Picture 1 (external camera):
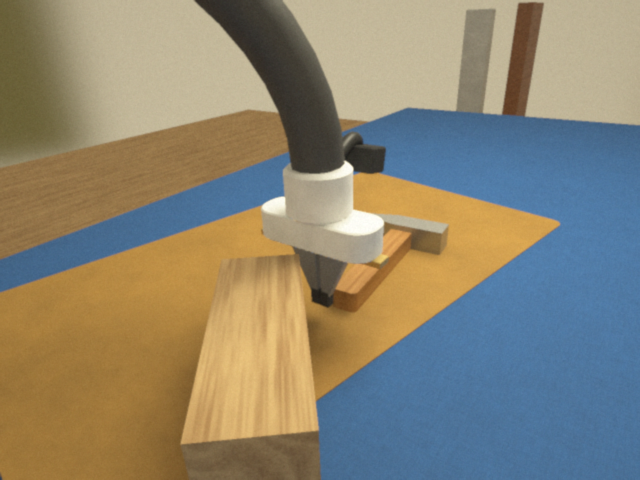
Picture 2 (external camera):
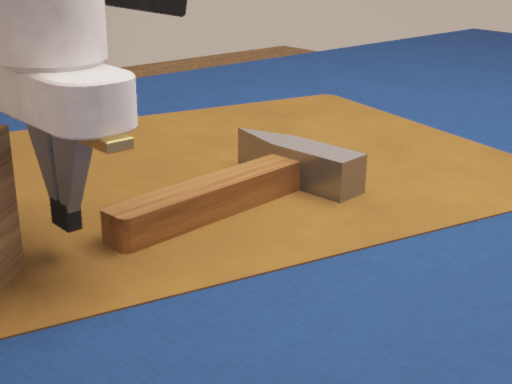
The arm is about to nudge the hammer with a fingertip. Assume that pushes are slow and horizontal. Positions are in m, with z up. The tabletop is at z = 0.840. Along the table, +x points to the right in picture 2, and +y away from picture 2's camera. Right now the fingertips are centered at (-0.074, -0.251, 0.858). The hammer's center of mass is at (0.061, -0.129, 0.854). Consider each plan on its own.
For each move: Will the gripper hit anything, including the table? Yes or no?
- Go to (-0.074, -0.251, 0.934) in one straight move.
No
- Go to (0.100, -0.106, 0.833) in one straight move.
Yes
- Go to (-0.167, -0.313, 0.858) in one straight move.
Yes
